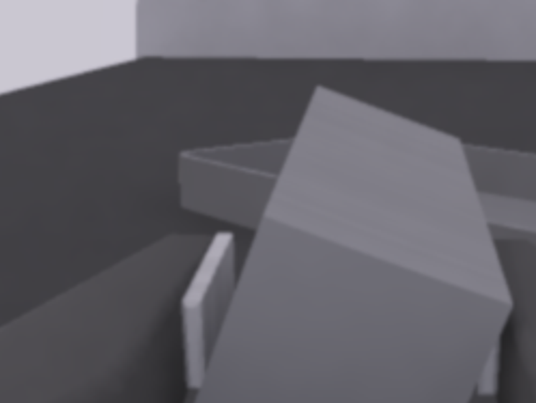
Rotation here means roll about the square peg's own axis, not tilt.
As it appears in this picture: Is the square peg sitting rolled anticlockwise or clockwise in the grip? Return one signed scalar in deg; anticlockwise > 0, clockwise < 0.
-20.4
